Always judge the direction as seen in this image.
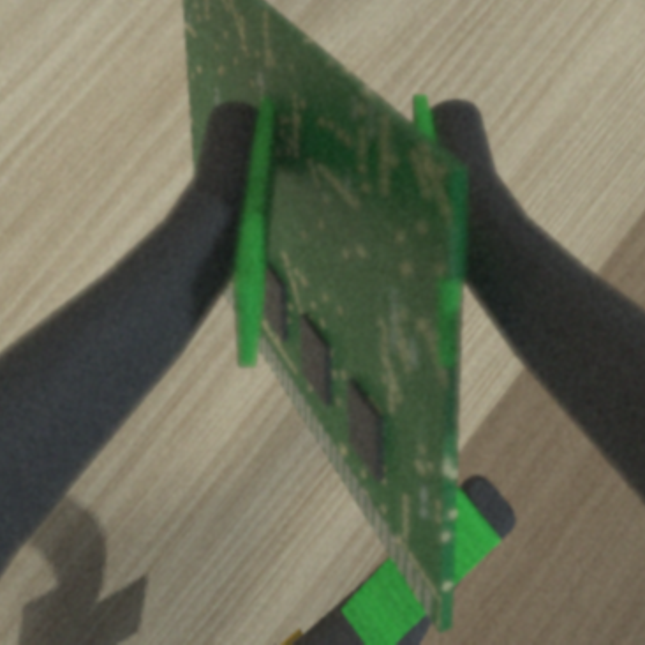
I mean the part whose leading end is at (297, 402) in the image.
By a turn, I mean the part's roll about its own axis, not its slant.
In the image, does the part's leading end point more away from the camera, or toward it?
Away
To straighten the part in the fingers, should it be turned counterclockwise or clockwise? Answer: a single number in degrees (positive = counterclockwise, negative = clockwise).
-25.1
